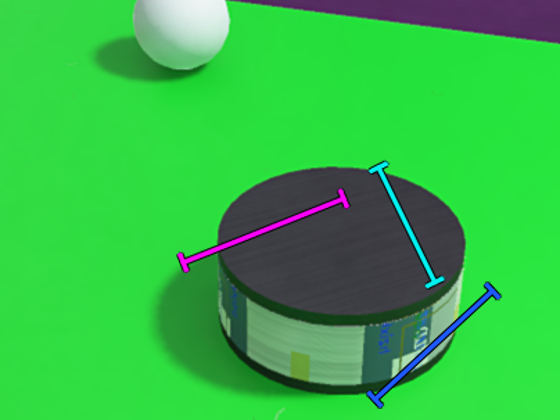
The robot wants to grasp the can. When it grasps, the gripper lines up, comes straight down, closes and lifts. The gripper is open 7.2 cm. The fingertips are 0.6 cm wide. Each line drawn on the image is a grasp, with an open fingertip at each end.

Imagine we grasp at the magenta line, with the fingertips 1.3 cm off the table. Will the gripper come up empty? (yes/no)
yes
